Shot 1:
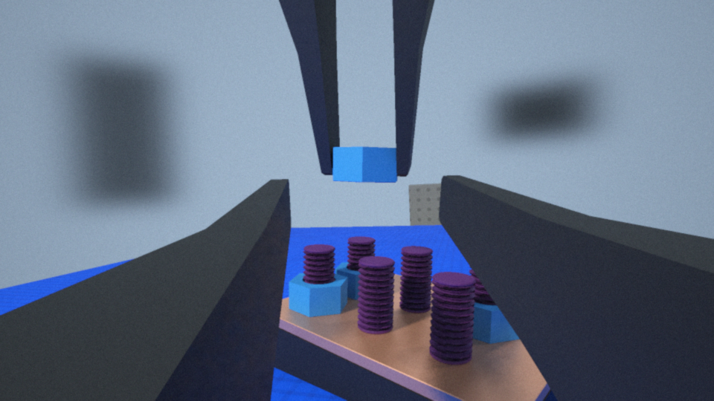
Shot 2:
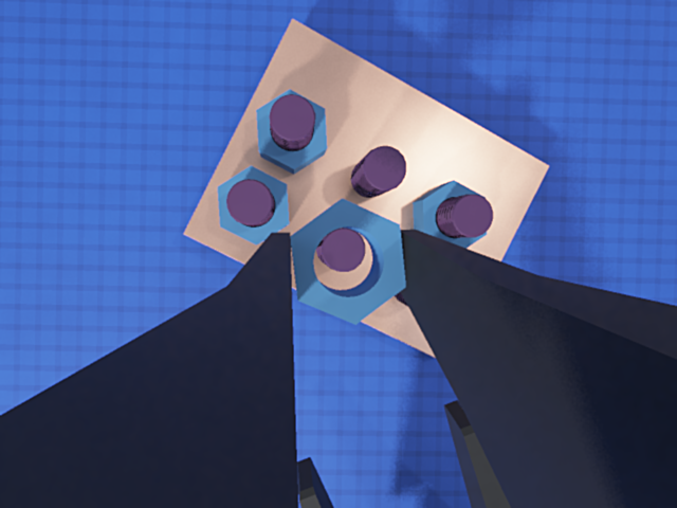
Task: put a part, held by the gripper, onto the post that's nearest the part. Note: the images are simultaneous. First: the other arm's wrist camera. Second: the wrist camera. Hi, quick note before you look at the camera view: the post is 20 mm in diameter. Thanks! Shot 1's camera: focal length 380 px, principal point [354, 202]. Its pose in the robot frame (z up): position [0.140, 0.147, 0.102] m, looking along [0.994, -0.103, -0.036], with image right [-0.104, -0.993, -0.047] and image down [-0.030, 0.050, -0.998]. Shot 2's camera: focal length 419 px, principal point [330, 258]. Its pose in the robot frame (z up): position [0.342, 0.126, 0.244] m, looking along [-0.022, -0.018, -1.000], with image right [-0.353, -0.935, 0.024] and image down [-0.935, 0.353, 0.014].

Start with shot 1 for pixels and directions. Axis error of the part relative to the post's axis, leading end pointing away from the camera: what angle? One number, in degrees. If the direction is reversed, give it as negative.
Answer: 0
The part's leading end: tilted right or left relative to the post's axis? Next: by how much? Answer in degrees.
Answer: 0°
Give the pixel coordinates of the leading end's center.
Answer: [366, 181]
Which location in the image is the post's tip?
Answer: [376, 260]
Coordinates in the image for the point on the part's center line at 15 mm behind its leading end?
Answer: [366, 152]
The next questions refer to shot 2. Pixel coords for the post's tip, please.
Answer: [343, 250]
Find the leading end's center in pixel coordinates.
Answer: [341, 258]
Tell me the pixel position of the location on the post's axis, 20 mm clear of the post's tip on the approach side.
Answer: [350, 251]
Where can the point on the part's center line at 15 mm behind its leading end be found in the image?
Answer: [348, 261]
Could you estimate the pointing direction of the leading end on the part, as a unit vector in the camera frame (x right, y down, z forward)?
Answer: [-0.10, -0.05, 0.99]
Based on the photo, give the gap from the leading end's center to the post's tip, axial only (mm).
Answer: 42 mm
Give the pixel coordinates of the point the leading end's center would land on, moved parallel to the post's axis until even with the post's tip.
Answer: [329, 253]
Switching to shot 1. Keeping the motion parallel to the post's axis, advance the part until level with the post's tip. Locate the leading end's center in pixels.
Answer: [364, 259]
